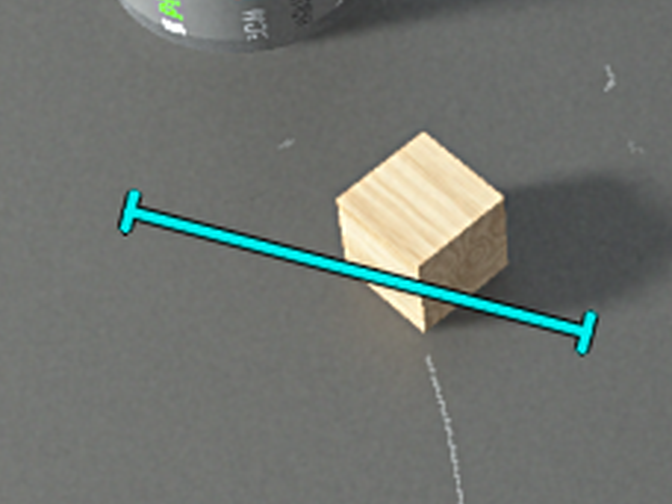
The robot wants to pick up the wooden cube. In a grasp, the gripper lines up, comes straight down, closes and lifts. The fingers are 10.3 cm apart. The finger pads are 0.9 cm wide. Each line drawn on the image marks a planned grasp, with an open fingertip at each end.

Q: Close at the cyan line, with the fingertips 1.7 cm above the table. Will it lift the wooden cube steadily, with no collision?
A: No.
